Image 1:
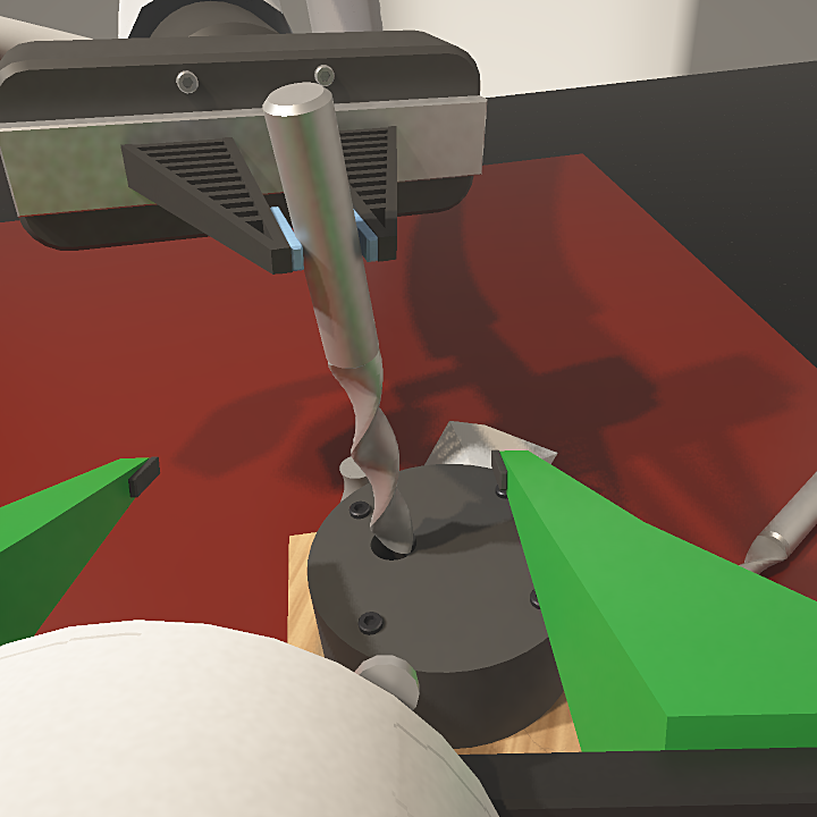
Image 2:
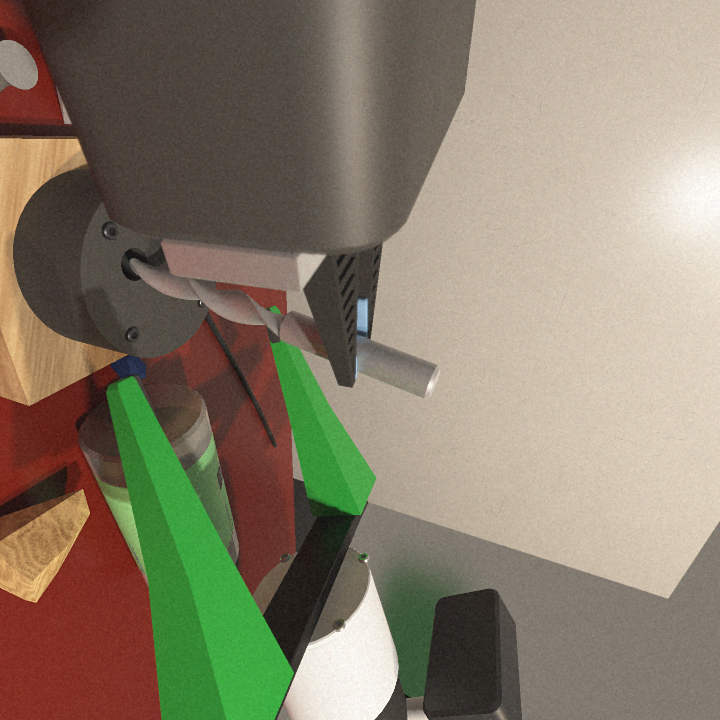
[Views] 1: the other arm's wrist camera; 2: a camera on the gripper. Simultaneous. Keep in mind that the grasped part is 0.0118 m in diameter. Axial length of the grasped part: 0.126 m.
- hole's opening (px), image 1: (393, 543)
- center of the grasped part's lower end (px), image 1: (394, 542)
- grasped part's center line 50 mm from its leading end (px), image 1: (367, 416)
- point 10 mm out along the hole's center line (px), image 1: (390, 517)
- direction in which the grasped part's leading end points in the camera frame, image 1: [0.12, 0.71, 0.69]
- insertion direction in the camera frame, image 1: [0.07, 0.81, 0.58]
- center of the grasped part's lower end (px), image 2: (139, 268)
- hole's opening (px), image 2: (134, 264)
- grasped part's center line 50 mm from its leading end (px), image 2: (241, 308)
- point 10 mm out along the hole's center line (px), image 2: (154, 268)
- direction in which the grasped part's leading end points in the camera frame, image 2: [-0.90, -0.35, 0.27]
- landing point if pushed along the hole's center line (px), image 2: (136, 267)
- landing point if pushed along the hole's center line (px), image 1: (395, 546)
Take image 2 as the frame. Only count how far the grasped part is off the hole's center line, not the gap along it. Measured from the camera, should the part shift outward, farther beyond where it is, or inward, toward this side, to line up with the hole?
Inward
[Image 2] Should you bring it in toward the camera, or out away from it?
In toward the camera
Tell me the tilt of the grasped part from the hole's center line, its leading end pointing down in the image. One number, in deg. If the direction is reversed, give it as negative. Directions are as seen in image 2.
-9
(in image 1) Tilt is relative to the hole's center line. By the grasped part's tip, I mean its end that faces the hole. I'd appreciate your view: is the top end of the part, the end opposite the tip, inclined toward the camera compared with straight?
Yes
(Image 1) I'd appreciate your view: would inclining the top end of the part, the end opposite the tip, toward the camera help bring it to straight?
No
